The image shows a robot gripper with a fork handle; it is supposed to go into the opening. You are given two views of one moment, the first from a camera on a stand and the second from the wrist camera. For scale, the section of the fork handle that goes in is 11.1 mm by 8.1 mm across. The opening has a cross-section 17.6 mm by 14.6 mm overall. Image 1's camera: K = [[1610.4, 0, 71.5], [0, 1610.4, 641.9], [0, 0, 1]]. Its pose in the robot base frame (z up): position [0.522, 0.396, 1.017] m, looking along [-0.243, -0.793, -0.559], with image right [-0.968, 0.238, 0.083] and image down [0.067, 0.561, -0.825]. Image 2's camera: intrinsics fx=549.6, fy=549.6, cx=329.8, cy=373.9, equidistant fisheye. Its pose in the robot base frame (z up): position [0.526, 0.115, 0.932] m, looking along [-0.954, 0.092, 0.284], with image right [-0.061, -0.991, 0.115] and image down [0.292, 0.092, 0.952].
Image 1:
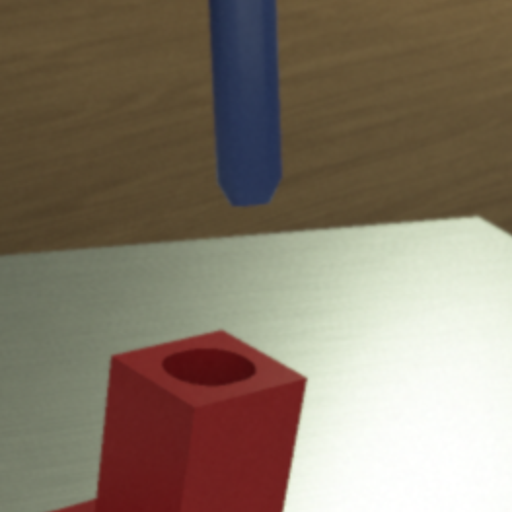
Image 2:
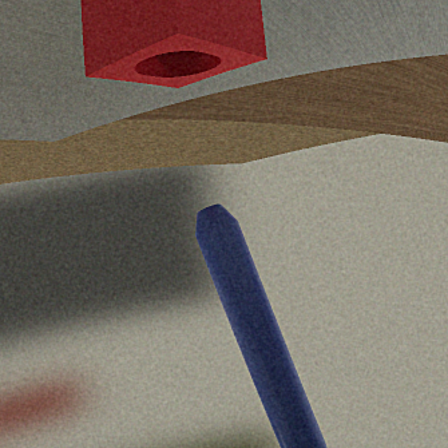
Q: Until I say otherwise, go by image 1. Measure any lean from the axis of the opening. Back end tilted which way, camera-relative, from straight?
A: Away from the camera.

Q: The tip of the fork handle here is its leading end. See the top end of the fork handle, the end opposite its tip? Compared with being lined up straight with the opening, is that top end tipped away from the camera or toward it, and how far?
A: Away from the camera, 12 degrees.

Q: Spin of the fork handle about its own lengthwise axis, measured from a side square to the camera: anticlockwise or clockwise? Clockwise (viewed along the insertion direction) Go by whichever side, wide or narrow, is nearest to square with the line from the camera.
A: Anticlockwise

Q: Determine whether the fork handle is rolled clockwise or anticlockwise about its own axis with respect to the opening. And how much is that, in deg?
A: 25° clockwise

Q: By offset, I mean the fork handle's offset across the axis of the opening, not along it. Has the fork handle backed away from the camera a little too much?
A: Yes

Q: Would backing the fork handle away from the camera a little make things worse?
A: Yes

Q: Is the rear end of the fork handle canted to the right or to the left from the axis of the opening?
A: Left

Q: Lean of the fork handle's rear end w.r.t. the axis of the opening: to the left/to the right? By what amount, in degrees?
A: 11° left
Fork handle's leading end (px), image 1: (250, 203)
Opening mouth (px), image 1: (209, 366)
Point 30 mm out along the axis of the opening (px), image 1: (232, 202)
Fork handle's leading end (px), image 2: (210, 209)
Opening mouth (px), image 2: (178, 65)
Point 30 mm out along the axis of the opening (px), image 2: (195, 216)
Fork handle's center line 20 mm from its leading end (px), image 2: (246, 304)
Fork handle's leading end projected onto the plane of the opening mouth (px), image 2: (193, 67)
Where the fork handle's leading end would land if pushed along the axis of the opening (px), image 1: (227, 361)

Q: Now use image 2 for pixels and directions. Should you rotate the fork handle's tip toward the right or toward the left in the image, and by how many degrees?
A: Toward the right, 13°

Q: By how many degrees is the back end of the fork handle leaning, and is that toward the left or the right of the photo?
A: 13°, toward the right.

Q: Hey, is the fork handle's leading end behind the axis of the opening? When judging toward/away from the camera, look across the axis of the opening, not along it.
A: Yes

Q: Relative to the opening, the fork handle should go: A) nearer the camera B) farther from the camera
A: A
